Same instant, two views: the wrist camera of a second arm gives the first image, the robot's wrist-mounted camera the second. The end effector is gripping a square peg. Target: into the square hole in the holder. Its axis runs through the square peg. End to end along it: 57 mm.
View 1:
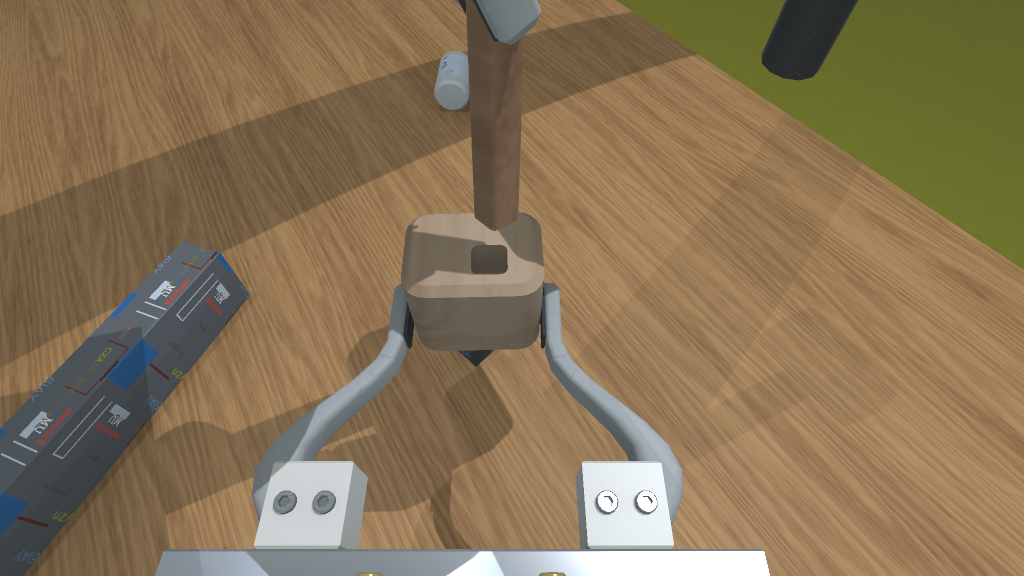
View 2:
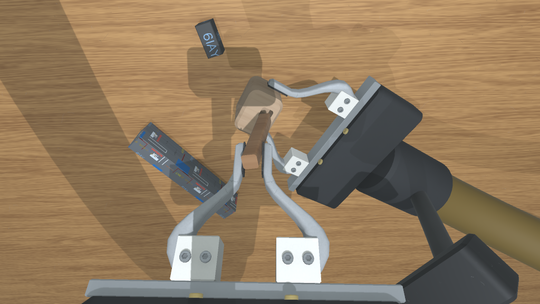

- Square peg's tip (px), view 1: (496, 217)
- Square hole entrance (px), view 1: (489, 259)
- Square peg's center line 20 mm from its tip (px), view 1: (496, 133)
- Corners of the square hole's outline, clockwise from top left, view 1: (471, 245), (507, 244), (507, 274), (470, 274)
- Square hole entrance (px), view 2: (265, 114)
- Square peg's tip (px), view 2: (264, 119)
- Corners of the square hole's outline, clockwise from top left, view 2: (263, 106), (274, 111), (268, 121), (257, 116)
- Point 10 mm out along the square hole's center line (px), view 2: (266, 121)
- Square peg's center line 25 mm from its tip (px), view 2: (259, 134)
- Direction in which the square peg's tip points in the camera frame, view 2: [0.11, -0.47, 0.88]
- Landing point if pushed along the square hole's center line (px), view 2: (264, 110)
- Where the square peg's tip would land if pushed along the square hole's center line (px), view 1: (497, 251)
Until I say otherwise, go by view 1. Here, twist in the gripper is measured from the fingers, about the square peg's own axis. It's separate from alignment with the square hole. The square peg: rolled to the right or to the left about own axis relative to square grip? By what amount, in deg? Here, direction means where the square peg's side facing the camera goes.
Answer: Right, 10°
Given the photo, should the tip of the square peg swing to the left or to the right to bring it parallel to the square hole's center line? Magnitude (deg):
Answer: Right, 2°
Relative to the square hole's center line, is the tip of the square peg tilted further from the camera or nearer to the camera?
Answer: Nearer
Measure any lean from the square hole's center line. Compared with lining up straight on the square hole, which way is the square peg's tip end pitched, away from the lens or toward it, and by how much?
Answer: Toward the lens, 12°
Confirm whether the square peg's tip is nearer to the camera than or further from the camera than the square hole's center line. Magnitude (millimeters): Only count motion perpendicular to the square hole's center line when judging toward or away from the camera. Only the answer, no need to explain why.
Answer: Further, 2 mm
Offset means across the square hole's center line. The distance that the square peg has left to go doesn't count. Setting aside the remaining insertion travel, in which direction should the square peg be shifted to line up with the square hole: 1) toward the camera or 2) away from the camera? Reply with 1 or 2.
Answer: 1
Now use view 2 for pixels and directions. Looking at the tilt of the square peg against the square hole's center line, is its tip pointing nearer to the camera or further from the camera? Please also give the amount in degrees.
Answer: Further, 8°
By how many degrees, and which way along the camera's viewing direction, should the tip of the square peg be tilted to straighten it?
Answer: 8° toward the camera
